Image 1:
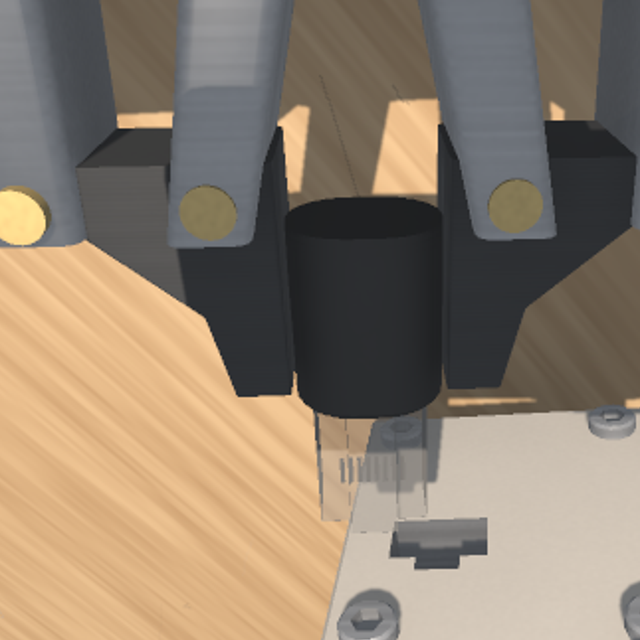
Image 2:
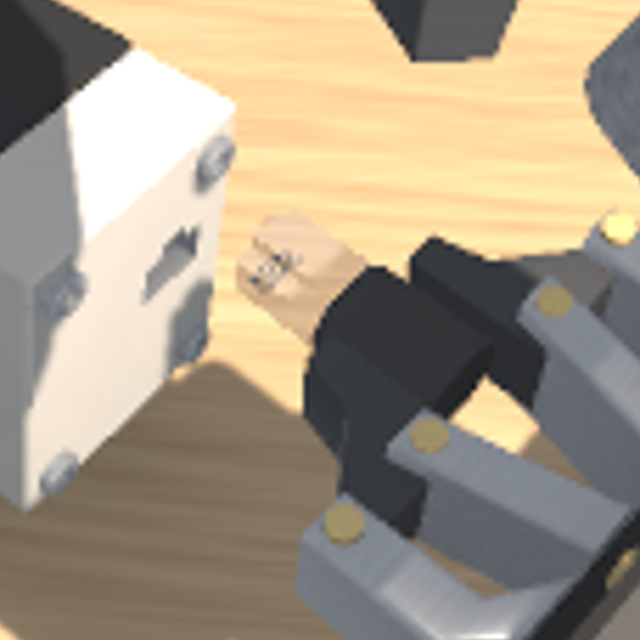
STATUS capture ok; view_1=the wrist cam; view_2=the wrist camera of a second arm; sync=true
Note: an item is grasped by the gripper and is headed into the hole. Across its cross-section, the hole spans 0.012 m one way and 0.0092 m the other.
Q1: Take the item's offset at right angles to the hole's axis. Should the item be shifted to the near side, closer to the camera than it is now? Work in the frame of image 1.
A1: No
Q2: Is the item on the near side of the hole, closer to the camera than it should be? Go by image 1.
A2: Yes
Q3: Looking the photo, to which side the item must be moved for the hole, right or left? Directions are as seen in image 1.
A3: Right
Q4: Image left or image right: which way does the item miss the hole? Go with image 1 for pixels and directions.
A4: Image left
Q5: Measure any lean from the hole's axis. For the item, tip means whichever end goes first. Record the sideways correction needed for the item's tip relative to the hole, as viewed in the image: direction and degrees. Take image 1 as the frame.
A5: Right, 6°
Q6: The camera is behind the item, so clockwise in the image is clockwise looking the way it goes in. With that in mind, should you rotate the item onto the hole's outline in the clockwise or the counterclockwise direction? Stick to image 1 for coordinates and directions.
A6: Rotate it in the clockwise direction.
